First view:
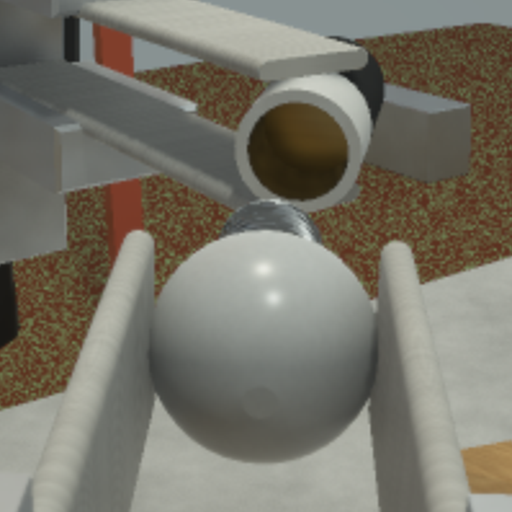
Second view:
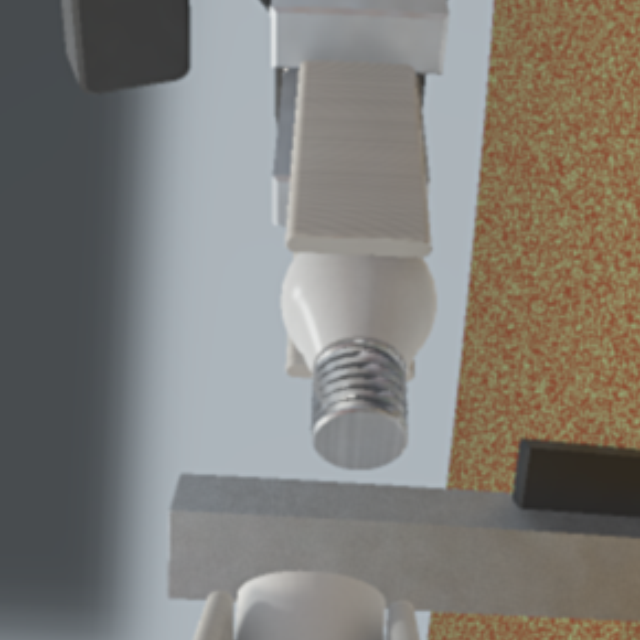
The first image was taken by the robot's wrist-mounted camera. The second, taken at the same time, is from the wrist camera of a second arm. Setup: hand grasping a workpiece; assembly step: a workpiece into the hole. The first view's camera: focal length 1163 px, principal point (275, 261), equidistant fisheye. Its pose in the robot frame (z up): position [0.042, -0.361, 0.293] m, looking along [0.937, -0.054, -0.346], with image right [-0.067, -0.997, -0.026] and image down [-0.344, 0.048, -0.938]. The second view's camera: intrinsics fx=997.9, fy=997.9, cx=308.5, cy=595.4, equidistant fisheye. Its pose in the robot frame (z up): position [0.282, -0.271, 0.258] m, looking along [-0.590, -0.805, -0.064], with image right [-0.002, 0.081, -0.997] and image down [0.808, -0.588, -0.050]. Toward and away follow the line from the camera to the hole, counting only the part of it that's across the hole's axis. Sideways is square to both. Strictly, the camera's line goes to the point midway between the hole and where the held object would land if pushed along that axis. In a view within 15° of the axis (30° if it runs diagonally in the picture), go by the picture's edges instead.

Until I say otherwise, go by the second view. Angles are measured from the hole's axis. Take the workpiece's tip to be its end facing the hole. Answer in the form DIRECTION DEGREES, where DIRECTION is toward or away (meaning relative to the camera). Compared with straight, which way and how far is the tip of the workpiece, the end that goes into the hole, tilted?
toward 9
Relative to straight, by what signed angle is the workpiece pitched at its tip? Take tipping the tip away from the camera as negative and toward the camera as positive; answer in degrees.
+9°
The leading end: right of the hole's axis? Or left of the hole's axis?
Right
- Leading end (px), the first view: (269, 247)
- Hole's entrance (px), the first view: (297, 152)
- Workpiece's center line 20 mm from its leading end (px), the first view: (265, 310)
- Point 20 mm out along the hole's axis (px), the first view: (274, 196)
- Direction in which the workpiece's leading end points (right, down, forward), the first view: [0.02, -0.37, 0.93]
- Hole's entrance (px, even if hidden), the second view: (311, 601)
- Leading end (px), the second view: (359, 442)
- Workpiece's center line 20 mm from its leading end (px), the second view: (359, 342)
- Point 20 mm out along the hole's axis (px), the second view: (318, 466)
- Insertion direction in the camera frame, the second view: [-0.05, 0.92, -0.38]
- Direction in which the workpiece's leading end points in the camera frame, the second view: [-0.03, 0.85, -0.52]
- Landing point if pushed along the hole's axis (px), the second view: (354, 604)
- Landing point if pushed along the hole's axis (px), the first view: (298, 187)
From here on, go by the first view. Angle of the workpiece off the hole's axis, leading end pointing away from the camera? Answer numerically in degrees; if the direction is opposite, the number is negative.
+4
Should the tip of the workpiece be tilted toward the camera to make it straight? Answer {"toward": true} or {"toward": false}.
{"toward": true}
